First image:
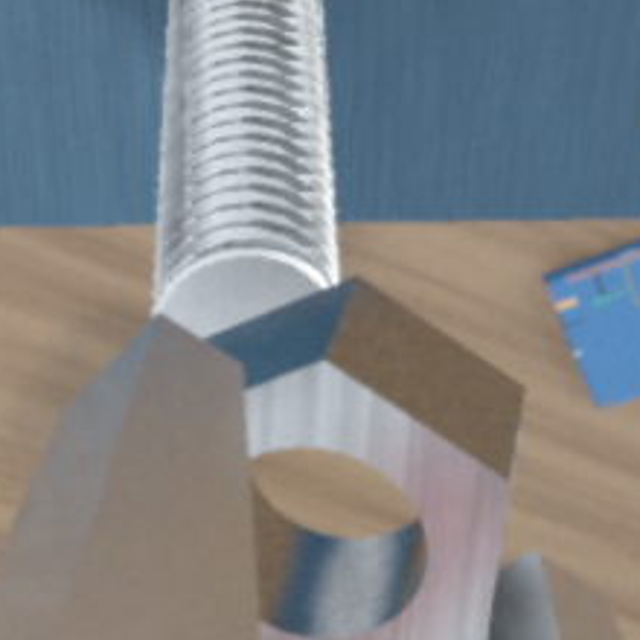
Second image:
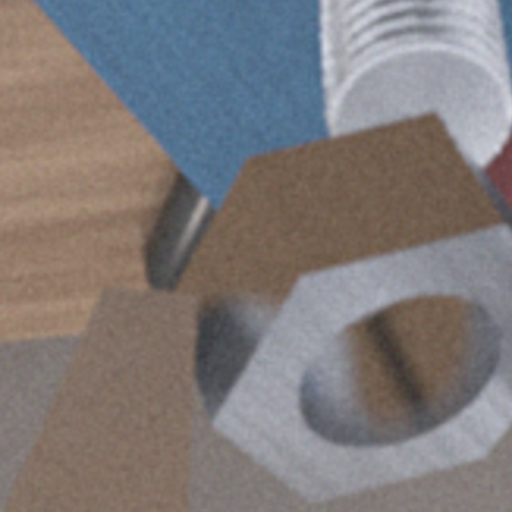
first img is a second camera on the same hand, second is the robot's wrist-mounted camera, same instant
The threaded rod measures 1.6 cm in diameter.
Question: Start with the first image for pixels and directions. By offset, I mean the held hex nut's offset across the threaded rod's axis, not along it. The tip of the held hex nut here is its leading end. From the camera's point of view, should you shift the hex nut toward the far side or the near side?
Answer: The near side
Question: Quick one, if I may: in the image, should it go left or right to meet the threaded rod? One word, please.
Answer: left
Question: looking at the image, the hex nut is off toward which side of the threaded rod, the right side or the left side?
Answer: the right side
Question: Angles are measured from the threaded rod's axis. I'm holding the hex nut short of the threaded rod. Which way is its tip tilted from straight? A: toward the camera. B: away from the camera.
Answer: B
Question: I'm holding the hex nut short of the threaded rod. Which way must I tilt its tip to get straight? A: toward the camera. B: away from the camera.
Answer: A
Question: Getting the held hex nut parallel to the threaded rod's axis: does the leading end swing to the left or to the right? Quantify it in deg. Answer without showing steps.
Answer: Left, 12°
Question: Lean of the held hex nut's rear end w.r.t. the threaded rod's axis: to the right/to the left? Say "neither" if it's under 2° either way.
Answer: Left
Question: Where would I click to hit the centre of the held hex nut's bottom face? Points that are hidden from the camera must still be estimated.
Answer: (345, 449)
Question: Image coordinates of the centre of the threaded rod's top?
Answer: (247, 328)
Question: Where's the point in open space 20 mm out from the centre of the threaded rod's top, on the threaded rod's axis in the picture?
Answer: (248, 497)
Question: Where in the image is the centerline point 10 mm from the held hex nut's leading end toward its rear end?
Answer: (321, 519)
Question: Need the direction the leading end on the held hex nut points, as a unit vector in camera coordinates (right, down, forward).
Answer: [0.27, -0.57, 0.78]
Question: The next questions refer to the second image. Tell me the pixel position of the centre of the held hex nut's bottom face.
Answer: (343, 256)
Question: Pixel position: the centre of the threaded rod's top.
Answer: (420, 123)
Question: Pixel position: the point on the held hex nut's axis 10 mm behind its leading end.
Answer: (384, 341)
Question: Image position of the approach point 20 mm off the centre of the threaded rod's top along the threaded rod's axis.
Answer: (437, 279)
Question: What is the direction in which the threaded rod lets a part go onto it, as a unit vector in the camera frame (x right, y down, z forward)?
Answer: [0.05, -0.73, 0.68]
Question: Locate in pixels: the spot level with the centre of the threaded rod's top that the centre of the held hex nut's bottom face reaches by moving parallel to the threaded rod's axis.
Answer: (338, 153)
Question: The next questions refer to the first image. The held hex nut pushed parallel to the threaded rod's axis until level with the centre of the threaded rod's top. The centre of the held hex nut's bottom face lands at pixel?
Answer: (337, 338)
